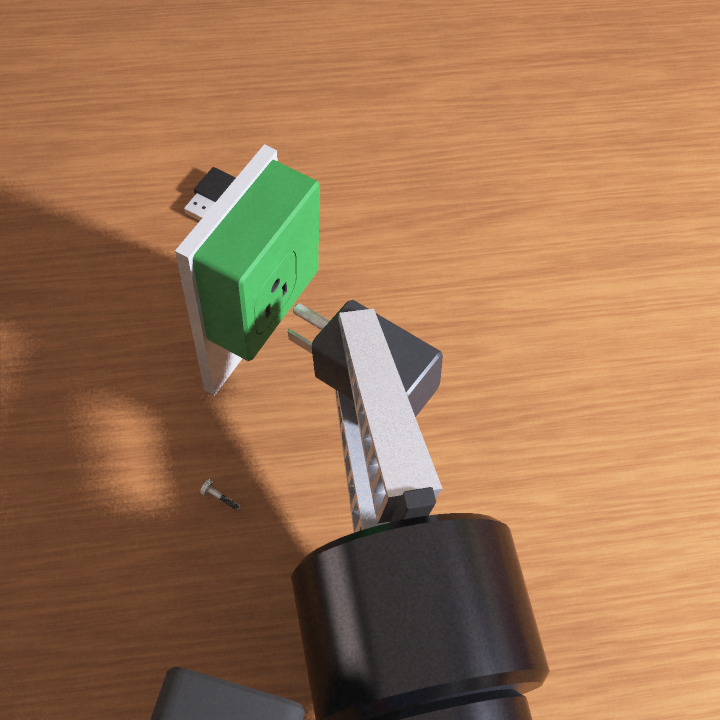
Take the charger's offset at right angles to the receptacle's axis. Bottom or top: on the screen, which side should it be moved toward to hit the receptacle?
top

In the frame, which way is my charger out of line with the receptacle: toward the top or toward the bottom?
bottom

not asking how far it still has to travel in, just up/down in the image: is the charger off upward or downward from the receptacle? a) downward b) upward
a

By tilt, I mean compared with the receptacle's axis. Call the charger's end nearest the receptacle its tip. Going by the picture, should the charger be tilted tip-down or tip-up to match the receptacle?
tip-down

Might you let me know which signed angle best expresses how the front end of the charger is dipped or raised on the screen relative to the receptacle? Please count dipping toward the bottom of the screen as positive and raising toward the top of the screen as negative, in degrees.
-3°

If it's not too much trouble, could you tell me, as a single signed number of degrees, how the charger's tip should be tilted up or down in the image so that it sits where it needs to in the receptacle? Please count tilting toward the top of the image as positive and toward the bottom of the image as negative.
-3°

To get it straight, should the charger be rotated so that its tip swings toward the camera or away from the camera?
Toward the camera

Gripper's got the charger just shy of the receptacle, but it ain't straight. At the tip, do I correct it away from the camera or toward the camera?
Toward
